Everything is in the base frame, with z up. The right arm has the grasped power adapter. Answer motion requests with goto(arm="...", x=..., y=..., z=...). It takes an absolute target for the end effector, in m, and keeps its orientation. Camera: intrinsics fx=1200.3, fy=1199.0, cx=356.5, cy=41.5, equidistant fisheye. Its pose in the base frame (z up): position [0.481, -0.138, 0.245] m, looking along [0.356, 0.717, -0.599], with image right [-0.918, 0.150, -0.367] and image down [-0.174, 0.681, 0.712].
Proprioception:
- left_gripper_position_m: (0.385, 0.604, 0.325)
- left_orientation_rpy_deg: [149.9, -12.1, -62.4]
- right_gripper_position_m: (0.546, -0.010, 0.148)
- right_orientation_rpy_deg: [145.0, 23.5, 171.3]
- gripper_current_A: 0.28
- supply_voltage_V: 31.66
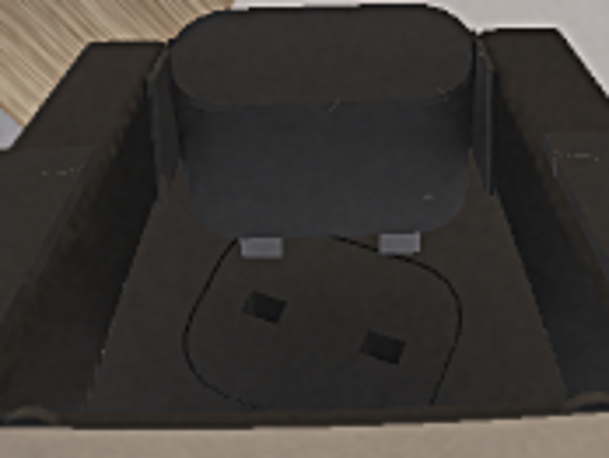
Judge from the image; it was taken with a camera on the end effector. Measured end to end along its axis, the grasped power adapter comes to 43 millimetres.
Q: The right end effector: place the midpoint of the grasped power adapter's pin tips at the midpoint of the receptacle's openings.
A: goto(arm="right", x=0.548, y=0.007, z=0.154)

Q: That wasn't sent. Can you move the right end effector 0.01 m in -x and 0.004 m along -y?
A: goto(arm="right", x=0.536, y=-0.014, z=0.148)
